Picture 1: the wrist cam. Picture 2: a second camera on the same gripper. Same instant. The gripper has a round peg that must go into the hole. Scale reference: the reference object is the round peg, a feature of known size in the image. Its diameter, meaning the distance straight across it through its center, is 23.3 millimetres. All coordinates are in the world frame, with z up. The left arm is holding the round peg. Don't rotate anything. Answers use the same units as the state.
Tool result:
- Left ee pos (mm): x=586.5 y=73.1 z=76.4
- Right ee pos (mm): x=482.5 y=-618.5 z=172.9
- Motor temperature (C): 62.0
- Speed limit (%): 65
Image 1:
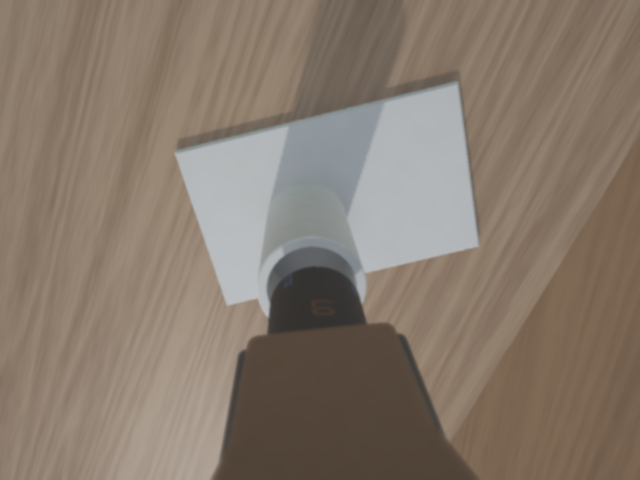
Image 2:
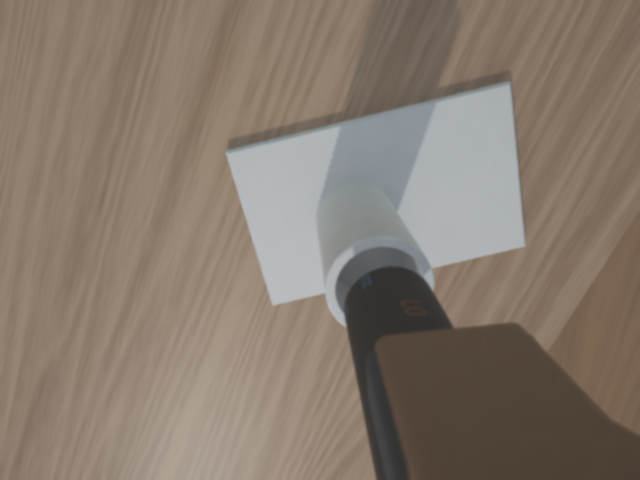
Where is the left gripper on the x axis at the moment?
586.5
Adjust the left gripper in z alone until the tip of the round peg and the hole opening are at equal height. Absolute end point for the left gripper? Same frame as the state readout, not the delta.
x=586.5 y=73.1 z=67.2
